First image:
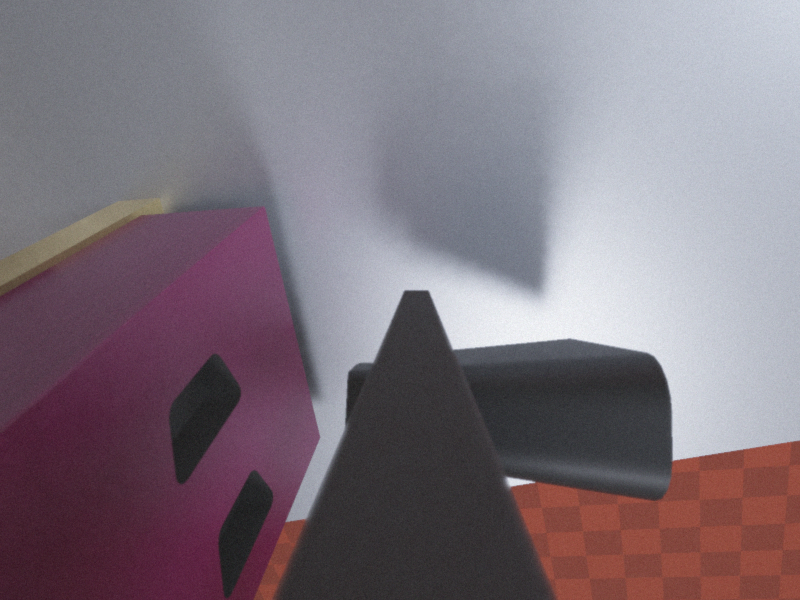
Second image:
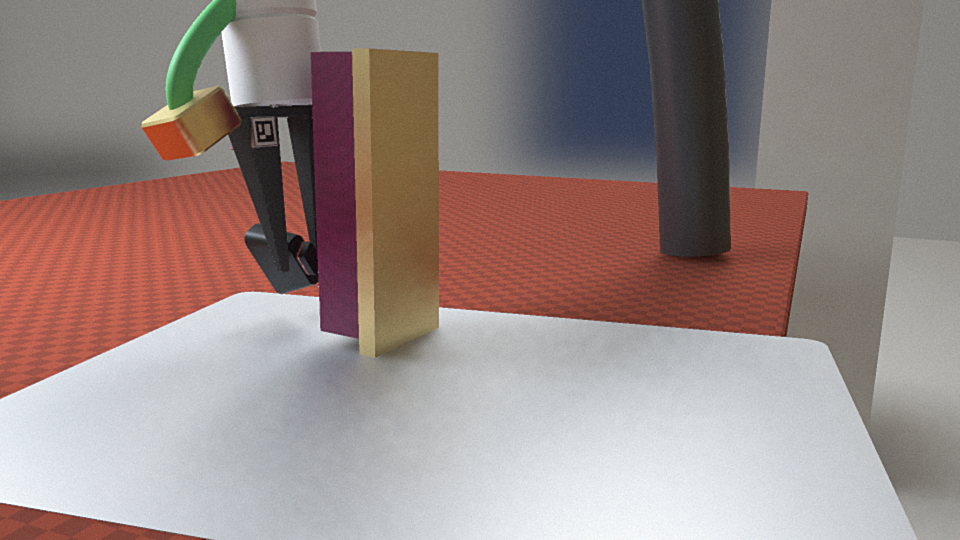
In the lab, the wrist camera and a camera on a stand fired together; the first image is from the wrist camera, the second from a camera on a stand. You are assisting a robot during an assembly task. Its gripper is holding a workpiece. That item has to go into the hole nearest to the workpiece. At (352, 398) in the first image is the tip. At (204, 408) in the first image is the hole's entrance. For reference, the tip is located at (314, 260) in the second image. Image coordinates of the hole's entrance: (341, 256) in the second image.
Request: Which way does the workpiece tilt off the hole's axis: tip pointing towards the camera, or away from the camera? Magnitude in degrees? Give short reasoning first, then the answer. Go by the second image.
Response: Tip at (314, 260)
30 mm back along its center line: (281, 259)
If it were straight, that would be at (277, 254)
The difference has a component of 4.8 px away from the camera
At about 1.11 px/mm, that's 4.8 / 1.11 = 4.3 mm
Its back end leans asin(4.3 / 30) = 8° that way, so its tip points towards the camera
=> 8° towards

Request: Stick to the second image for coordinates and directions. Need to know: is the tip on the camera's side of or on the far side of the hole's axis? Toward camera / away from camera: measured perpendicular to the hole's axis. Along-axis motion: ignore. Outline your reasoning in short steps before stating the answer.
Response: The second image: tip at (314, 260), hole at (341, 256)
The first image: tip at (352, 398), hole at (204, 408)
Let g be the gap along the axis, d the offset away from the second image's camera, and s the offset downward in the second image
s ≈ 4.7 mm
In the second image it looks 15.9 mm out along the axis: 0.78 g - 0.62 d = 15.9
In the first image it looks 23.1 mm out along the axis: 0.86 g + 0.41 d + 0.3 s = 23.1
Solving: g = 23.4 mm, d = 3.8 mm
=> far side

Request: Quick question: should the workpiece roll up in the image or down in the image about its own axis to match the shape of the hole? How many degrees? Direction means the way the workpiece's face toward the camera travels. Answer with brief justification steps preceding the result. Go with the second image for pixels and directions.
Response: Across its tip, its midline runs from (306, 247) to (321, 273)
Matched to the hole, that would run from (312, 243) to (316, 276)
So it's rolled about 28° down in the image
=> 28° up

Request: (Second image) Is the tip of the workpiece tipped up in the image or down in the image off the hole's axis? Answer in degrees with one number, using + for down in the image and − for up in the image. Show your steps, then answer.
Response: Tip at (314, 260)
30 mm back along its center line: (281, 259)
If it were straight, that would be at (277, 254)
The difference has a component of 4.2 px down in the image
At about 1.59 px/mm, that's 4.2 / 1.59 = 2.6 mm
Its back end leans asin(2.6 / 30) = 5° that way, so its tip points up in the image
=> -5

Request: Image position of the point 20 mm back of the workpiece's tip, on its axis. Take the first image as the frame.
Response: (473, 400)

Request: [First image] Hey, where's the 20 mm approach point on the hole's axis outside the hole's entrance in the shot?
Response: (321, 408)

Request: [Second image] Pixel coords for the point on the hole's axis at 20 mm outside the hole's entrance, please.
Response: (315, 252)

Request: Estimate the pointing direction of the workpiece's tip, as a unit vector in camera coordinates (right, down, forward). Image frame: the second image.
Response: [0.80, 0.02, -0.60]

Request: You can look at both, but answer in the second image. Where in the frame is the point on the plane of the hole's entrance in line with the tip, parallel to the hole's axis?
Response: (344, 264)

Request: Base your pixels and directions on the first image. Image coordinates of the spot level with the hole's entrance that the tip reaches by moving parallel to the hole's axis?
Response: (223, 399)
